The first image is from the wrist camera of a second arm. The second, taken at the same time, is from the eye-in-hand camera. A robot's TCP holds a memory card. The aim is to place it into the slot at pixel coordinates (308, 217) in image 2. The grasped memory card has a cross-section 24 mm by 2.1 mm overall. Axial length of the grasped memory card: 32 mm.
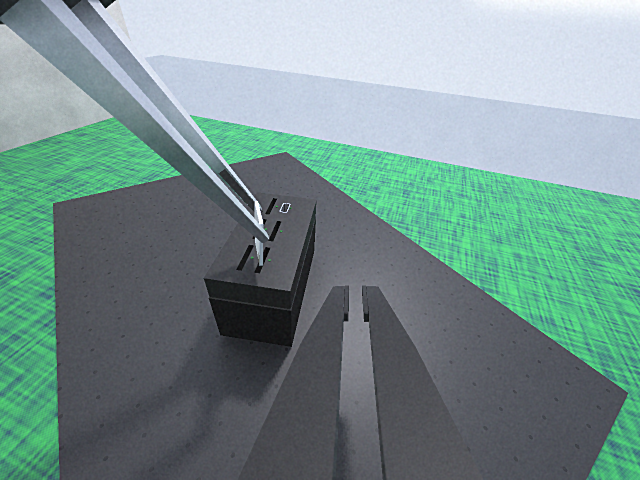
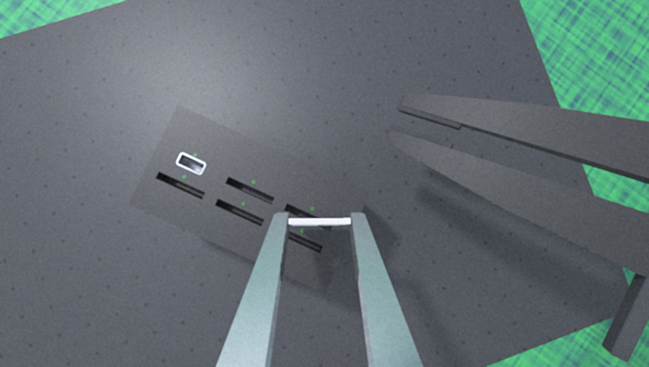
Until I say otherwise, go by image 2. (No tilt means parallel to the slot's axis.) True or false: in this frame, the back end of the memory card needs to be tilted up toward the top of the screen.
False
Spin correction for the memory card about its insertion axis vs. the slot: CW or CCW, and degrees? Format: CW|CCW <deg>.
CW 25
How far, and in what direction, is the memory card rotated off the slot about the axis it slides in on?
25 degrees counterclockwise
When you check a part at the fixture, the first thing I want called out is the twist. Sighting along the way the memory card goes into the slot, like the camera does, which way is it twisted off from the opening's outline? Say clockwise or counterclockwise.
counterclockwise
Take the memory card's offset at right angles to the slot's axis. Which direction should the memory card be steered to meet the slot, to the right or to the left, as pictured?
It should be steered to the left.
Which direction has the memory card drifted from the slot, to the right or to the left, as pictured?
It has drifted to the right.
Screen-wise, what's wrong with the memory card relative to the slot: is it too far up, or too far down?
It's too far down on the screen.
